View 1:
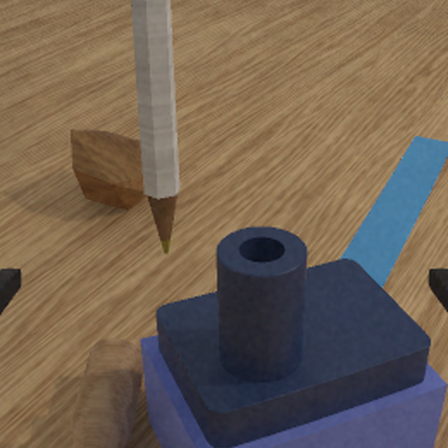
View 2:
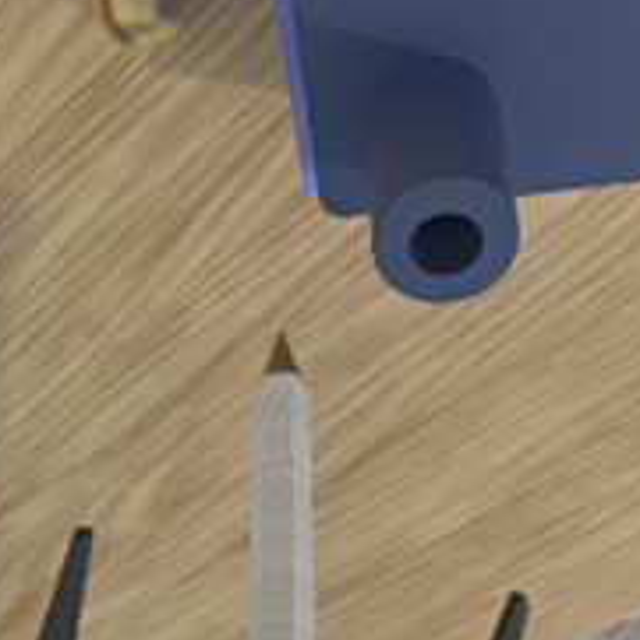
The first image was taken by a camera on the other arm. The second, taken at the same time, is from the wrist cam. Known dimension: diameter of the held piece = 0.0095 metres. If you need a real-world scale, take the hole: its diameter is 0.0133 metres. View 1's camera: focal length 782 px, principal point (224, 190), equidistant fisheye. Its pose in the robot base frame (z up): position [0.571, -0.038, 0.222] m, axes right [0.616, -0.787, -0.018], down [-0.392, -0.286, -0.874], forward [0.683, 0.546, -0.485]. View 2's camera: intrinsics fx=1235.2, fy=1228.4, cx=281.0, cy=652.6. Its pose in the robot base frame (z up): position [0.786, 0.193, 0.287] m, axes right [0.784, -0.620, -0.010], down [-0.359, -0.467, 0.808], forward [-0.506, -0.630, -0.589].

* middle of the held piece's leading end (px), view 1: (166, 253)
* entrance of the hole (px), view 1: (261, 249)
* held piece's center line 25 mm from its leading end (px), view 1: (160, 165)
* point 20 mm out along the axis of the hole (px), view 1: (262, 188)
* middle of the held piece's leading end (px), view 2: (281, 331)
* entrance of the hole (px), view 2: (446, 245)
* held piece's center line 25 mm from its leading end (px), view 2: (281, 419)
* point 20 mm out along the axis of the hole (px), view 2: (454, 317)
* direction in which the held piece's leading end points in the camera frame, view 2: [0.00, -0.76, 0.65]
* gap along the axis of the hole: 10.6 mm
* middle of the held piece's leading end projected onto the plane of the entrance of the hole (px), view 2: (282, 293)
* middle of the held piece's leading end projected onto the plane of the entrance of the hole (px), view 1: (168, 286)
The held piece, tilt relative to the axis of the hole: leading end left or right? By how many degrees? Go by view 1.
0°
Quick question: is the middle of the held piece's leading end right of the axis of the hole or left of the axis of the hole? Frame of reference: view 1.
left
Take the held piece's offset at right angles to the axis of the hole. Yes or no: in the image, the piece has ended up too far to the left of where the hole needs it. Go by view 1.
Yes
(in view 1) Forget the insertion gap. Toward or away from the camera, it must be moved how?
Away from the camera
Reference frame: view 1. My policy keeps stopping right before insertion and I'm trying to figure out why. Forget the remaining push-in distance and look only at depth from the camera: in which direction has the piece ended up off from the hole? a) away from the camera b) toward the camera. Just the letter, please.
b
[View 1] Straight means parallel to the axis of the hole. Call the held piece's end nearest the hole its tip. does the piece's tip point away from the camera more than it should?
no
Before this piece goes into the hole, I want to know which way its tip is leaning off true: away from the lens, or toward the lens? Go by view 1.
Toward the lens
